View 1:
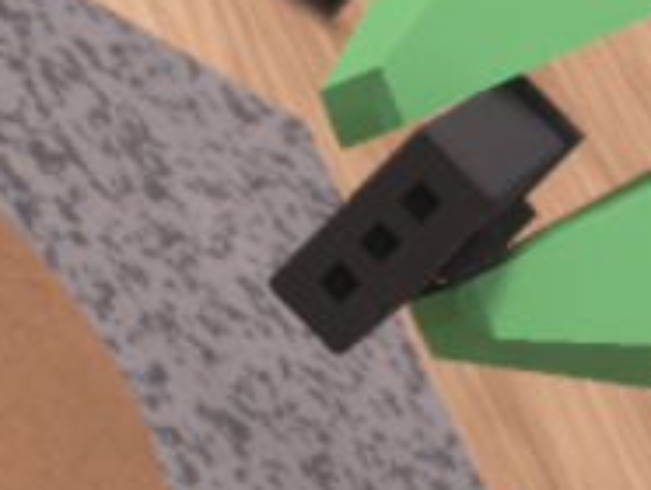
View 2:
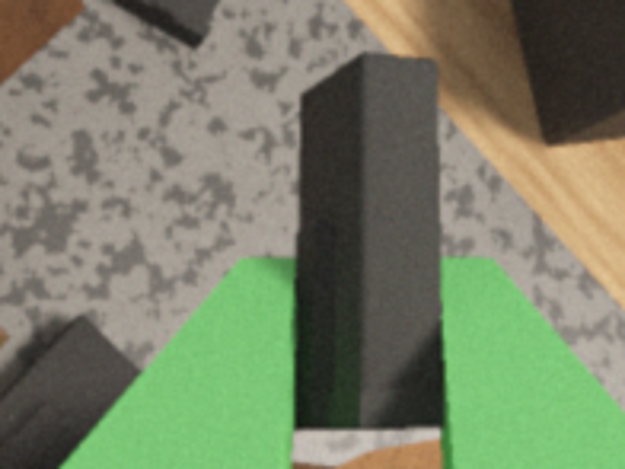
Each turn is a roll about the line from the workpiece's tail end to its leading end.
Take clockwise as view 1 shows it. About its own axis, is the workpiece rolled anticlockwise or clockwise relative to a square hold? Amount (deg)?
Anticlockwise, 22°
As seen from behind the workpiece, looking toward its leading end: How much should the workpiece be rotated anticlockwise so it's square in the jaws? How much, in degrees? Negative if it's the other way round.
22
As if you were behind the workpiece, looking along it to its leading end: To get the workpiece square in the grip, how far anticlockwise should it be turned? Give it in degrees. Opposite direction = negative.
22
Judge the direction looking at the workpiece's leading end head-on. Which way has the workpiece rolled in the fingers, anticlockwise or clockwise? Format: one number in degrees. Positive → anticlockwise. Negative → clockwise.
22
